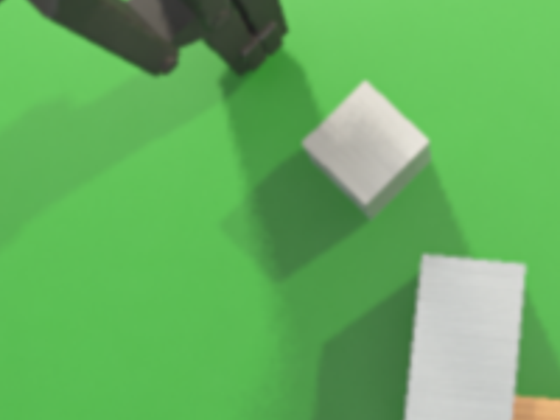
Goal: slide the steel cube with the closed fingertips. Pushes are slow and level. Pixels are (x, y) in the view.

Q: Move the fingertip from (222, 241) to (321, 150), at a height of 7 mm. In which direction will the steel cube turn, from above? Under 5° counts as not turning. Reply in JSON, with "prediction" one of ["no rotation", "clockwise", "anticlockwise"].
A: {"prediction": "clockwise"}
